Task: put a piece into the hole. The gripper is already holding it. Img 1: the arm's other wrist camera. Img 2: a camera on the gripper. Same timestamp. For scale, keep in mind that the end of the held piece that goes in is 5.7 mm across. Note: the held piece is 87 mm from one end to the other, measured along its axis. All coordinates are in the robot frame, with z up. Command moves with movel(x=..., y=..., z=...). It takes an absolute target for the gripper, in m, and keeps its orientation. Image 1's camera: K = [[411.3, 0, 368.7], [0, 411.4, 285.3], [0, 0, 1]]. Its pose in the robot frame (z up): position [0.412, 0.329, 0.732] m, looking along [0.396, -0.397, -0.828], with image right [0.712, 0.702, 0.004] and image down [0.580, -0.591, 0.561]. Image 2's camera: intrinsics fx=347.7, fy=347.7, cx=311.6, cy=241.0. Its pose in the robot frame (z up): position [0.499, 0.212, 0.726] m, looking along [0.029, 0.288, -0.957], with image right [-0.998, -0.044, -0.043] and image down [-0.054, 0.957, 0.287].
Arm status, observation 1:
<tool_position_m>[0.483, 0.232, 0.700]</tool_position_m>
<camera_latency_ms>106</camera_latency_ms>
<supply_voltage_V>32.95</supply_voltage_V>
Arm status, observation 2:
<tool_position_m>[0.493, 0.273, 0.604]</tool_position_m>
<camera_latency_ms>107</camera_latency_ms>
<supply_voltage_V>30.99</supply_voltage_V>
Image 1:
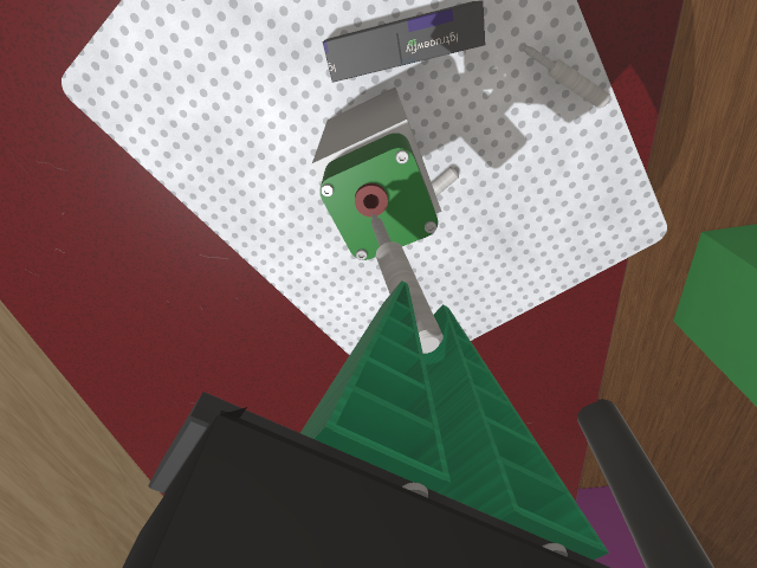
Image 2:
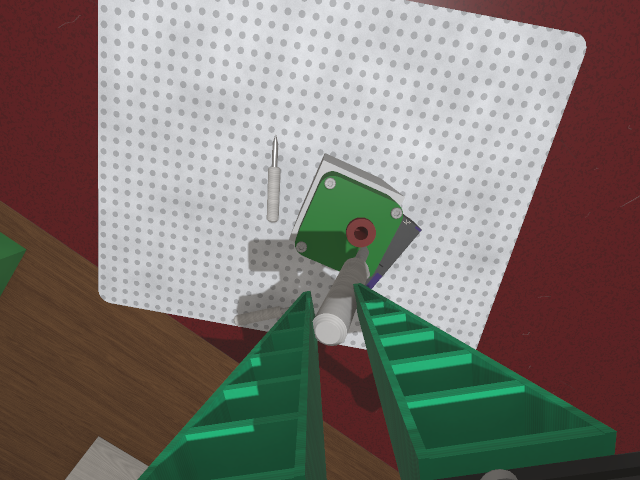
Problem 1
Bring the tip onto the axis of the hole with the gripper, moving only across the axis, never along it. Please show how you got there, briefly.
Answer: Now at [0.493, 0.273, 0.604]
Move by [0.001, -0.002, 0.000]
x: 0.493 + 0.001 = 0.494
y: 0.273 - 0.002 = 0.271
z: 0.604 + 0.000 = 0.604
Answer: movel(x=0.494, y=0.271, z=0.604)
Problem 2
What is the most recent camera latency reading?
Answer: 107 ms
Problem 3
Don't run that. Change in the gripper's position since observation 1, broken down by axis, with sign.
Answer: [0.010, 0.041, -0.096]
